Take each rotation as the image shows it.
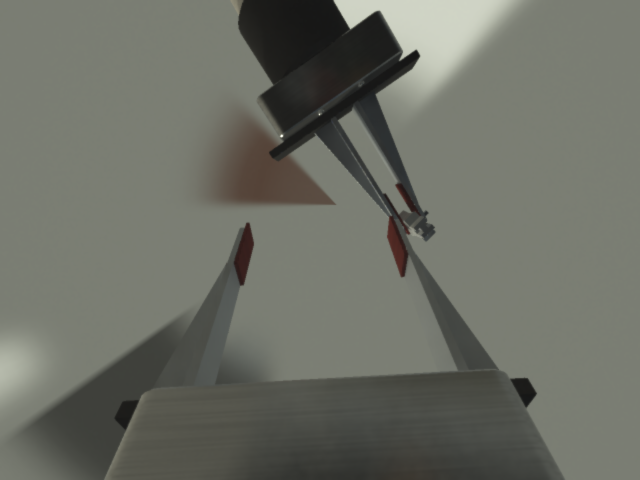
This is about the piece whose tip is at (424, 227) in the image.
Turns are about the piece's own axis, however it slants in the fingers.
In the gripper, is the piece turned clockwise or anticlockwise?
Anticlockwise

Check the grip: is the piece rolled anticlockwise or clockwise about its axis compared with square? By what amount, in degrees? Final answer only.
13.5° anticlockwise
